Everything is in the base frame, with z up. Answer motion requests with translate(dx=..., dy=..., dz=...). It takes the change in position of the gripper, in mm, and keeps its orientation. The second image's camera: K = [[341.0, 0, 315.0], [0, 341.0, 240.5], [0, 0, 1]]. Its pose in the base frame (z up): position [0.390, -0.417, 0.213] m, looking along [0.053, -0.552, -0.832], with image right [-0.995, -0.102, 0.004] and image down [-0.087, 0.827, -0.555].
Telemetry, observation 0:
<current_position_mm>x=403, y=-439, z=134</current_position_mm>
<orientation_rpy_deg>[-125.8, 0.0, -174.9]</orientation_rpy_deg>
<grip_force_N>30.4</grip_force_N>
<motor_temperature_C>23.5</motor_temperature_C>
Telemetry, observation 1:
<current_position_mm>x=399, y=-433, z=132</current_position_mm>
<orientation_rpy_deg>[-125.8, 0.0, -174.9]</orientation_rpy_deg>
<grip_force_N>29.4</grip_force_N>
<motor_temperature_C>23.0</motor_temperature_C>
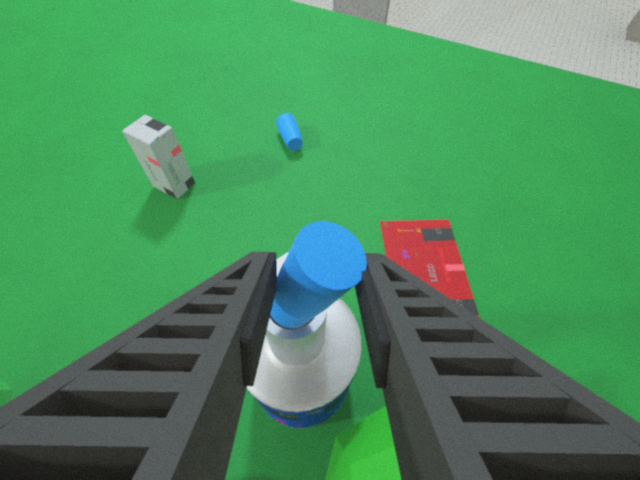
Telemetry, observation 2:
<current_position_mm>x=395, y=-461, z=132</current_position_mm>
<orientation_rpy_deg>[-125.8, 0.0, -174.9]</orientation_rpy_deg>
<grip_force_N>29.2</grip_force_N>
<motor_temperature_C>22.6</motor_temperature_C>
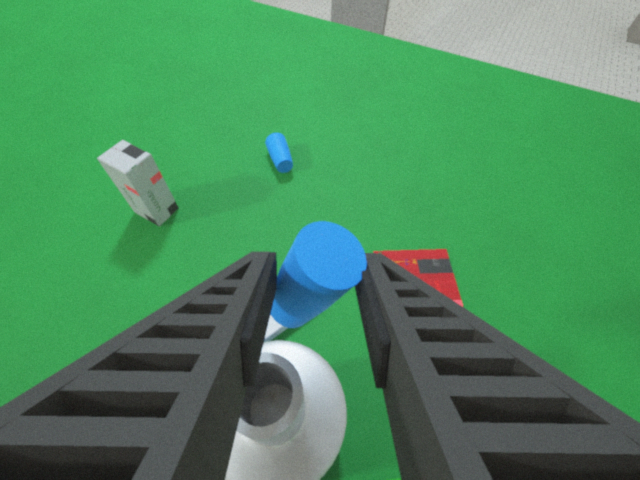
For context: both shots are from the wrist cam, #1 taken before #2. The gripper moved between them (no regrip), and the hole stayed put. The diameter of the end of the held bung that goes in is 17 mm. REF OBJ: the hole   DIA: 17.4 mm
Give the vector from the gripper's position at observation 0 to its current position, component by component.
x=-8, y=-22, z=-2
